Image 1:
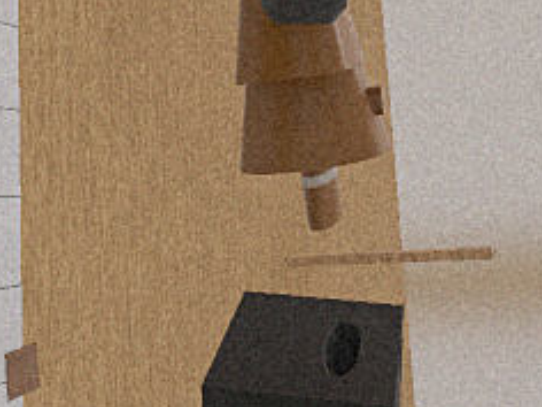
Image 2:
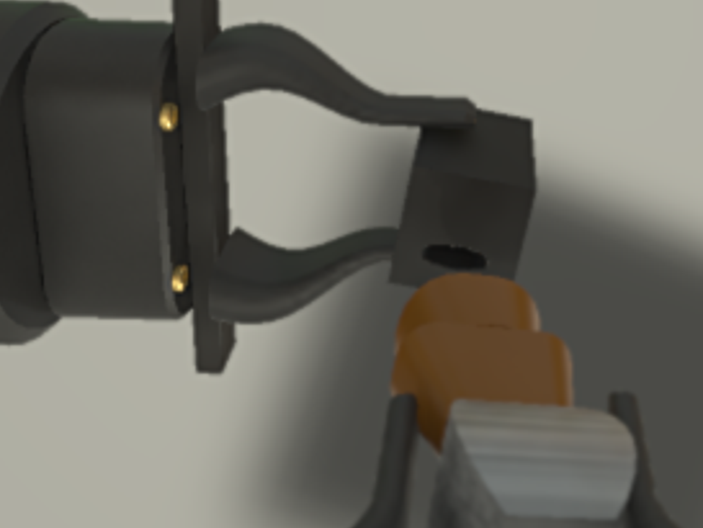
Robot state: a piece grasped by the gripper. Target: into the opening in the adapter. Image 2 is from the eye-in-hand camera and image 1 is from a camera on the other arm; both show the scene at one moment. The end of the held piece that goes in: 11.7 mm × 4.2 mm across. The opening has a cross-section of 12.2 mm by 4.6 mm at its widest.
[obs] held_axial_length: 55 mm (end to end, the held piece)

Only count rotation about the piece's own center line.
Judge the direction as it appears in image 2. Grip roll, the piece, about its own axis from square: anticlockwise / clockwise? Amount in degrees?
13° clockwise
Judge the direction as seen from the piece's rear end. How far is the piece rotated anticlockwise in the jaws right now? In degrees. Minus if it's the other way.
-13
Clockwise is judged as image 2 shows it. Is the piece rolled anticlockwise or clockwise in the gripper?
clockwise
